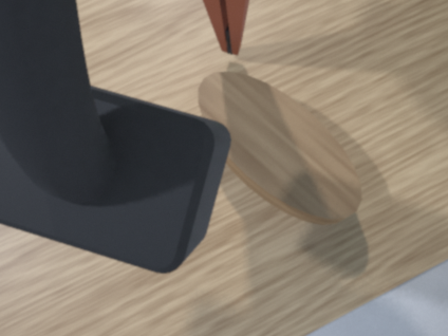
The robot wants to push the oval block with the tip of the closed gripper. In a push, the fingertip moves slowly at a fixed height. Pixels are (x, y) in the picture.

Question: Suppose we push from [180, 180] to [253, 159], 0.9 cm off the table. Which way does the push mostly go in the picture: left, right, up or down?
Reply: right

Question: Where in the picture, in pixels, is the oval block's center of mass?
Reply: [276, 149]

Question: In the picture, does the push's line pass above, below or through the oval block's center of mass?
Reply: Through it

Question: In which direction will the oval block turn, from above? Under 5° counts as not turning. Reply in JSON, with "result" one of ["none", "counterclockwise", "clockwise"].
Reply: {"result": "none"}
